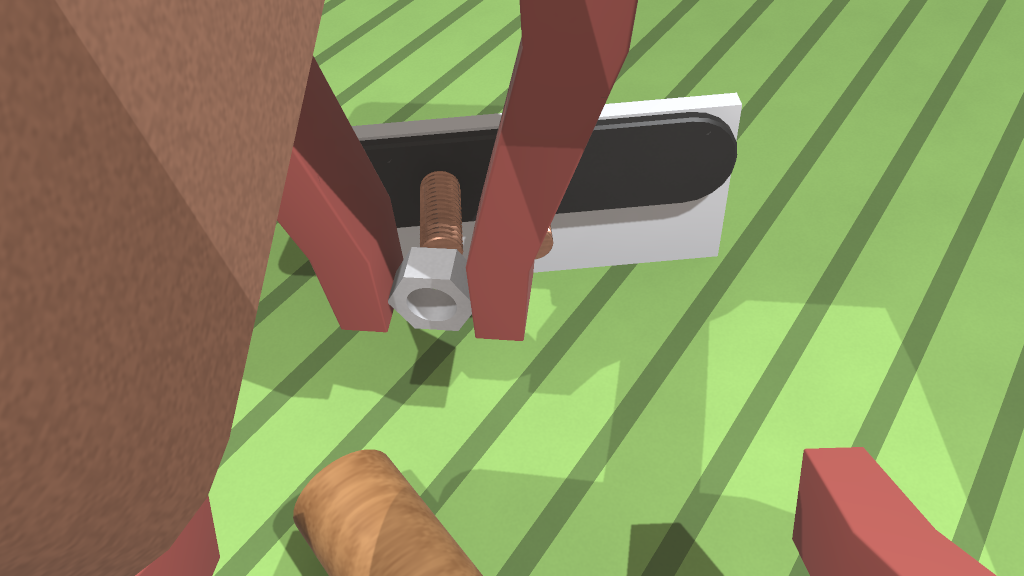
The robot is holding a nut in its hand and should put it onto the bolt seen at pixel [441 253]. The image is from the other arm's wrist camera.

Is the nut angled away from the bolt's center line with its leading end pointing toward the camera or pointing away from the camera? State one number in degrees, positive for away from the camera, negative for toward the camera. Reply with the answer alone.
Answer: -3.9
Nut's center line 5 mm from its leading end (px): [434, 291]
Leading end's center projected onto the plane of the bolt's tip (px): [438, 226]
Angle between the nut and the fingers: 90.0°

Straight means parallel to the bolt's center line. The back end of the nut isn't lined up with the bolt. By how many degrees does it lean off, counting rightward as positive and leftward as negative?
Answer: -11.0°

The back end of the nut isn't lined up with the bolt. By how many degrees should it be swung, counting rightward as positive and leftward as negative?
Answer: +11.0°
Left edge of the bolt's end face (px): [420, 253]
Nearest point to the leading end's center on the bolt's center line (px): [442, 300]

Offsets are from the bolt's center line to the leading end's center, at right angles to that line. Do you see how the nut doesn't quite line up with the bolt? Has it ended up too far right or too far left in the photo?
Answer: It's ended up too far left.

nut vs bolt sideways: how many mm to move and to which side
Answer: 0.6 mm, right
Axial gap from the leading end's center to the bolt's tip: 14.7 mm

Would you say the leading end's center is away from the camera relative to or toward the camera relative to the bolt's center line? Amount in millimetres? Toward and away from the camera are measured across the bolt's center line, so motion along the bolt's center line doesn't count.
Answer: 8.1 mm toward
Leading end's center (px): [439, 273]
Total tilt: 11.7°
